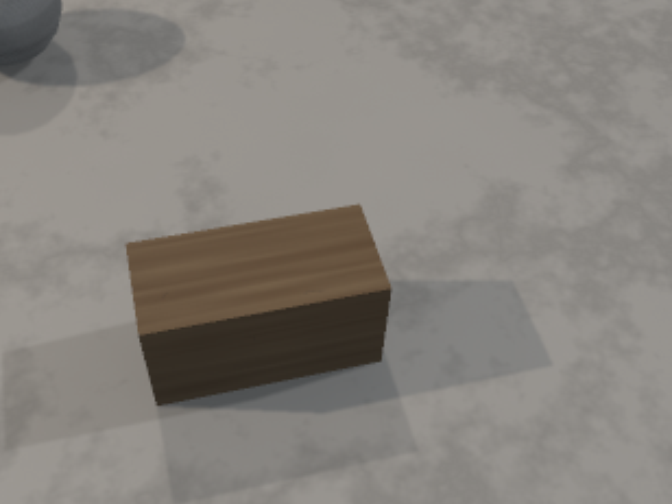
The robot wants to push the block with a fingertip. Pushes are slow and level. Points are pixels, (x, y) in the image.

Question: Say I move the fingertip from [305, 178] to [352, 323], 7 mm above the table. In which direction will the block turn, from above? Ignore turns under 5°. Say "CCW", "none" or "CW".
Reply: CW
